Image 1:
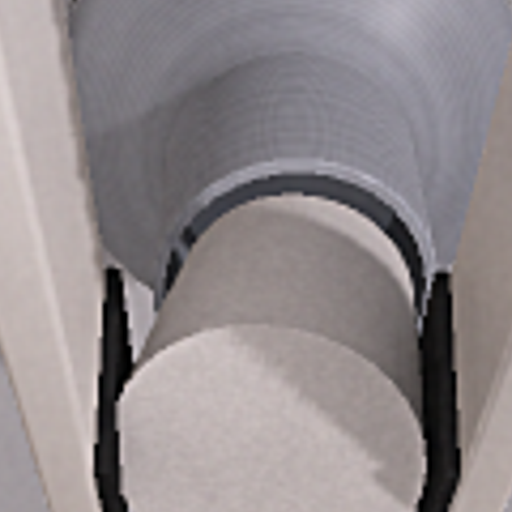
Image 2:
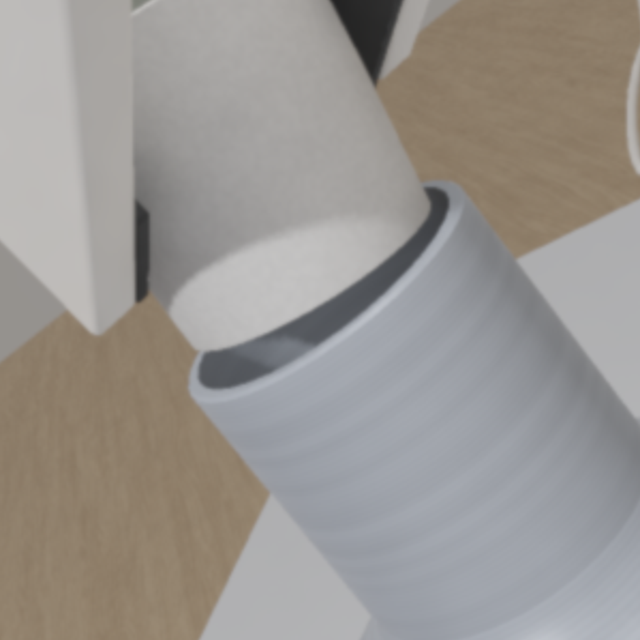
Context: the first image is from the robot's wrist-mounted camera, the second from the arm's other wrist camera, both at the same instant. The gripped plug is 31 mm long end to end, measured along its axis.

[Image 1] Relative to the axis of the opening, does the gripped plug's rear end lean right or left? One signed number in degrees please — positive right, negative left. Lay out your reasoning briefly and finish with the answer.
Leading end at (295, 303)
30 mm back along its center line: (267, 453)
If it were straight, that would be at (301, 453)
The difference has a component of 34.8 px left
At about 9.76 px/mm, that's 34.8 / 9.76 = 3.6 mm
Its rear end leans asin(3.6 / 30) = 7° that way, so its leading end points right
=> -7
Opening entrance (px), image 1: (294, 295)
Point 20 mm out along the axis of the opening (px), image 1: (298, 388)
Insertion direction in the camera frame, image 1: [0.02, -0.65, 0.76]
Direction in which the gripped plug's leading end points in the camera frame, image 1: [0.14, -0.65, 0.74]
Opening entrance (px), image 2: (319, 285)
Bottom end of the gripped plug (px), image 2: (308, 272)
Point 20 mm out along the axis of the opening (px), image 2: (199, 132)
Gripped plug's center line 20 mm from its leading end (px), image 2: (204, 104)
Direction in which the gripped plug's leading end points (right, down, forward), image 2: [0.53, 0.84, 0.12]
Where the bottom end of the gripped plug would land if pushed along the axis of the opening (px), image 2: (319, 285)
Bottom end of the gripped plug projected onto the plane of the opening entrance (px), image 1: (295, 295)
